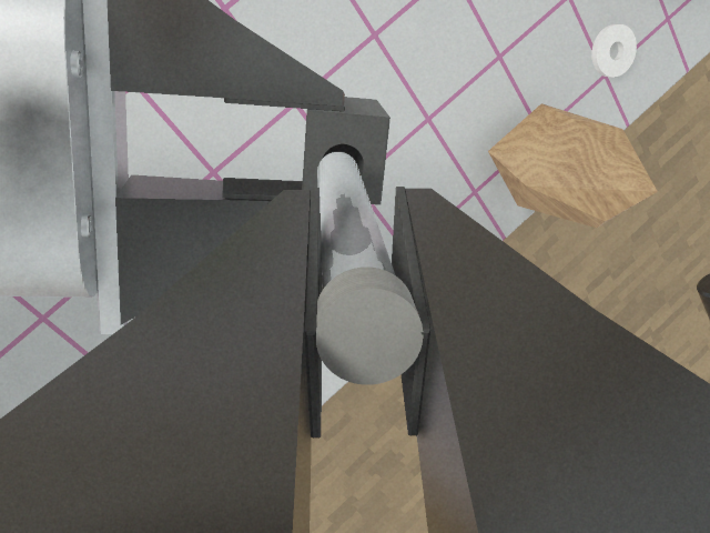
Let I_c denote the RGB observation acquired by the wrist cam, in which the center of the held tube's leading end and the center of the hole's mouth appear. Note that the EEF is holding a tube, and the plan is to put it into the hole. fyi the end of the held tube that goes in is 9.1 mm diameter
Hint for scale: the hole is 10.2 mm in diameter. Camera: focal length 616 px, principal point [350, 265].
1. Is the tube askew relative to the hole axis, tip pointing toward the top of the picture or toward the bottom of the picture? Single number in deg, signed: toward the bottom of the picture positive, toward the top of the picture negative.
-1
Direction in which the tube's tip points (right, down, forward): [-0.06, -0.35, 0.93]
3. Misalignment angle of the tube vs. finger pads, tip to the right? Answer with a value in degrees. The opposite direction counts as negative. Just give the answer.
-2
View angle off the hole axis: 11°
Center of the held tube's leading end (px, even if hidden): [337, 171]
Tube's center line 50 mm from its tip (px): [351, 244]
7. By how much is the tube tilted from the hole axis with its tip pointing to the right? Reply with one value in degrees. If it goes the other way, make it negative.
-2
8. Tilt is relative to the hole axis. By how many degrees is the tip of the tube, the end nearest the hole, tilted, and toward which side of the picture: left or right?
2° to the left
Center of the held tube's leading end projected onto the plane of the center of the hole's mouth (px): [337, 163]
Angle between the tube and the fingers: 18°
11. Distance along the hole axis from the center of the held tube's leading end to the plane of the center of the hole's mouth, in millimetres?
Hard to tell from nearly end-on: about 4 to 19 mm. A side view would settle it.
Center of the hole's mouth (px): [342, 165]
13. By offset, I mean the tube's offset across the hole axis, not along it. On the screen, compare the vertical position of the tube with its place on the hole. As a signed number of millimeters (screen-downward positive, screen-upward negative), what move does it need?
+0.6 mm
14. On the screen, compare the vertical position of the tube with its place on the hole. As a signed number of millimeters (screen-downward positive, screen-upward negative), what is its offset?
-0.6 mm
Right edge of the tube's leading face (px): [356, 171]
